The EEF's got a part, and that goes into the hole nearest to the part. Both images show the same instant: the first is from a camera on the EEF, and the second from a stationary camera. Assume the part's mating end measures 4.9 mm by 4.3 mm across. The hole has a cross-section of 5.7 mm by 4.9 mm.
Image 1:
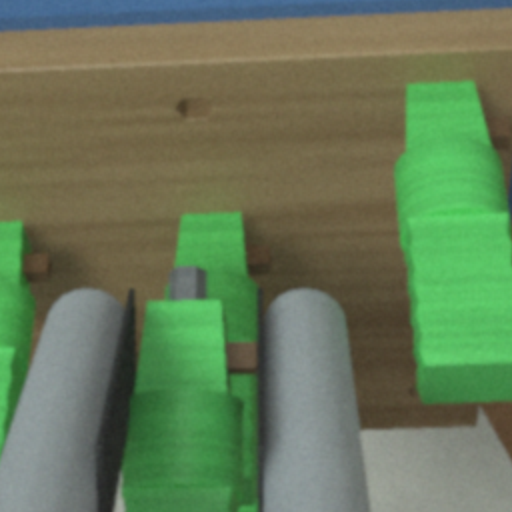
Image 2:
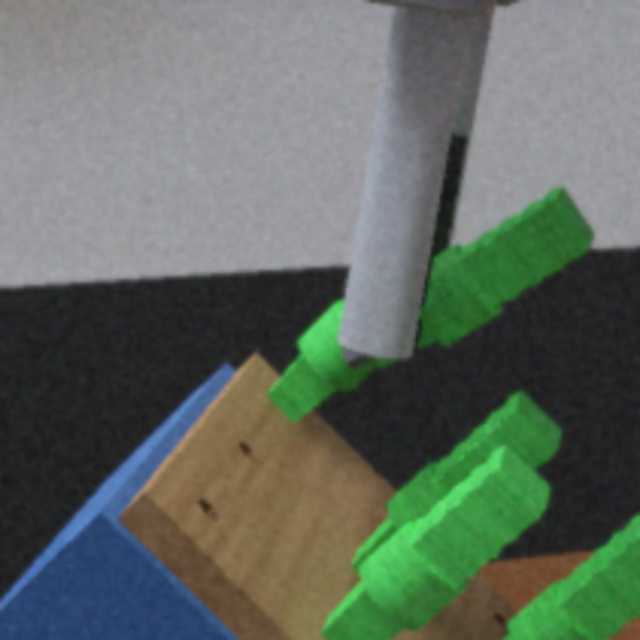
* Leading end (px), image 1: (188, 271)
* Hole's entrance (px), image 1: (194, 109)
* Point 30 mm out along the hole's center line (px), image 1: (189, 298)
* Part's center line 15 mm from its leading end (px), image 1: (185, 387)
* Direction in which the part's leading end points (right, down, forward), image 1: [0.00, -0.86, 0.52]
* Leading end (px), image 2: (348, 360)
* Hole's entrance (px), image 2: (250, 453)
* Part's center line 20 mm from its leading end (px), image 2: (441, 301)
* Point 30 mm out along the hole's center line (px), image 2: (364, 344)
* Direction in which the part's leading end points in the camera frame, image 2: [-0.77, 0.51, 0.37]
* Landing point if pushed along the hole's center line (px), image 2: (250, 453)
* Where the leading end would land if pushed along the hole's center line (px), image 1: (193, 110)

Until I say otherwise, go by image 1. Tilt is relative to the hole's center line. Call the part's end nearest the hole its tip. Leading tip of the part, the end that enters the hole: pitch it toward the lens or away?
Away
